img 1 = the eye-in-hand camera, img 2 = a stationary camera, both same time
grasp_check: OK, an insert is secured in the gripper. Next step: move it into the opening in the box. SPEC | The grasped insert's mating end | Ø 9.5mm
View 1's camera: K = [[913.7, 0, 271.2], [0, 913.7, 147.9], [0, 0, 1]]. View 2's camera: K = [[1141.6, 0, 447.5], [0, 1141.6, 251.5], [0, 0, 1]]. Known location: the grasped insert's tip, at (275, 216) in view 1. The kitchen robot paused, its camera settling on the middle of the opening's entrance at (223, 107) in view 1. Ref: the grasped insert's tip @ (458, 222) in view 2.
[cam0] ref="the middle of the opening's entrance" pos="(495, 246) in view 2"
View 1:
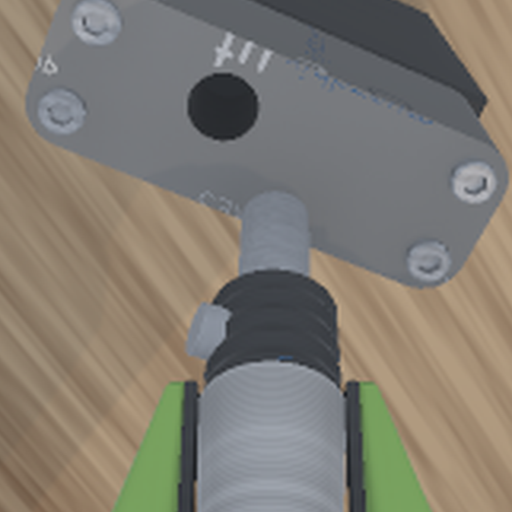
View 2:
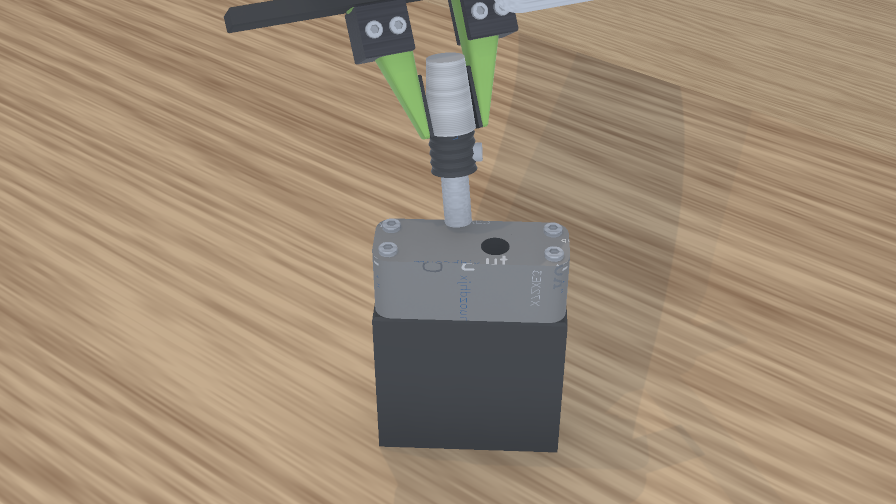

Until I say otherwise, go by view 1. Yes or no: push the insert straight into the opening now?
No. Swing the insert's rear end 14° toward the viewer, pivoting on its leading end. Shift the insert 8.2 mm to the left and 15.5 mm toward the viewer. Then guide it straight in.
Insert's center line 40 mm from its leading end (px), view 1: (271, 456)
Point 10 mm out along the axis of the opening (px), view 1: (219, 132)
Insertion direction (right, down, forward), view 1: [0.00, -0.36, 0.93]
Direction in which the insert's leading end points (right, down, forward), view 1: [0.01, -0.58, 0.82]
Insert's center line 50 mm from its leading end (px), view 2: (447, 83)
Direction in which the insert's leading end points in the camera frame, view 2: [0.08, 0.91, 0.41]
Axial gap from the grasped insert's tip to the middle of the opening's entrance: 1.2 mm
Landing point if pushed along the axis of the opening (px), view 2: (458, 225)
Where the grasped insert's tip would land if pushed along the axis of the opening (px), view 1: (275, 212)
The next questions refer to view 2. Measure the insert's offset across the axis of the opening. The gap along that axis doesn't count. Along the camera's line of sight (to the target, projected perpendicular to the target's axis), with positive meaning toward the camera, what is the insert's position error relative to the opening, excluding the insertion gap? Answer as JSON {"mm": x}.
{"mm": -11.9}
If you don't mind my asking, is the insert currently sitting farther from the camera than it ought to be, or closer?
farther
